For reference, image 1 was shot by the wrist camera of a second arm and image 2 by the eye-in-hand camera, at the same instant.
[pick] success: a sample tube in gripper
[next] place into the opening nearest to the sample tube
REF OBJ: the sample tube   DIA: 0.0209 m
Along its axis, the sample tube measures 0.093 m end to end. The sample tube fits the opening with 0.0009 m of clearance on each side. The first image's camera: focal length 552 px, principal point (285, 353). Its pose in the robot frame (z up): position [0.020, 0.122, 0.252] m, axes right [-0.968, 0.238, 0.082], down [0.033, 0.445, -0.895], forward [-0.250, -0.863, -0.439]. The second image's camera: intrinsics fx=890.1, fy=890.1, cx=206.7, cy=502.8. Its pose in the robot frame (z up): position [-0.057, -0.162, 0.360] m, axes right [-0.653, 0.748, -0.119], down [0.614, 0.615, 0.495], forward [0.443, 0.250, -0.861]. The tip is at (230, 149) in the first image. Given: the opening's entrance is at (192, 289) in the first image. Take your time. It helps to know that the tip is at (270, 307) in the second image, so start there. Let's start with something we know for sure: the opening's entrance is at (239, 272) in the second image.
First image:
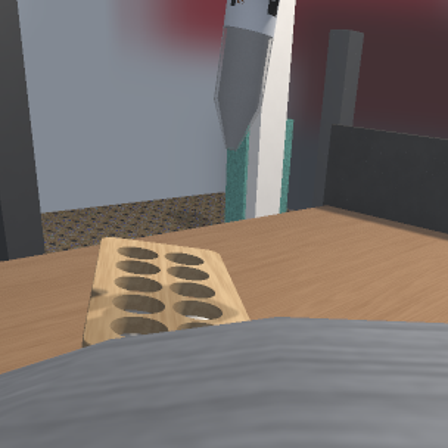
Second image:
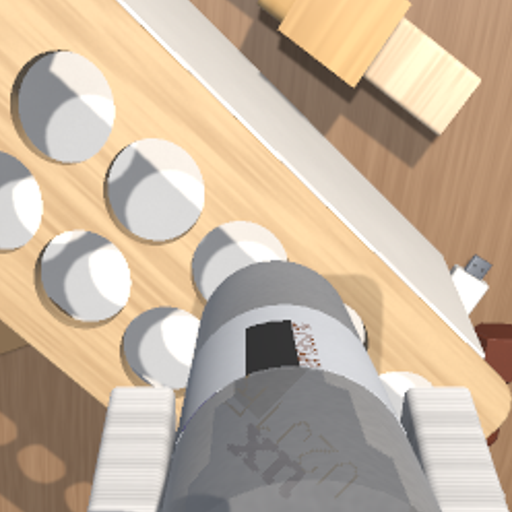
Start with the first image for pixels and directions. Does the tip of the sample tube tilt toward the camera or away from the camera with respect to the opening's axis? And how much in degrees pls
0 deg

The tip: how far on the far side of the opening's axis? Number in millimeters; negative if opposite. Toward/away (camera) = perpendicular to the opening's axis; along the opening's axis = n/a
1.8

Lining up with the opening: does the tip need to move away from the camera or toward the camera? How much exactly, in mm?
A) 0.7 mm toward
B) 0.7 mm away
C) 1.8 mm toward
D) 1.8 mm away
C

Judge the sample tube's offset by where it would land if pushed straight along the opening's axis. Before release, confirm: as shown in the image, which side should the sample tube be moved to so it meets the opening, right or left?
Left

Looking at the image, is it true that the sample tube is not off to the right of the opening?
No
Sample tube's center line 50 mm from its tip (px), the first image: (250, 22)
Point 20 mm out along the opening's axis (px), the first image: (198, 250)
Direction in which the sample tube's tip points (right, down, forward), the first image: [-0.20, 0.89, 0.41]
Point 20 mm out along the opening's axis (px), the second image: (239, 289)
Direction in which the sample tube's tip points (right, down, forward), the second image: [0.04, -0.42, 0.91]
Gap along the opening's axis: 67.7 mm
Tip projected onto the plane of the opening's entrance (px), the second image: (262, 242)
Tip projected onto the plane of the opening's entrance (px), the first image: (209, 291)
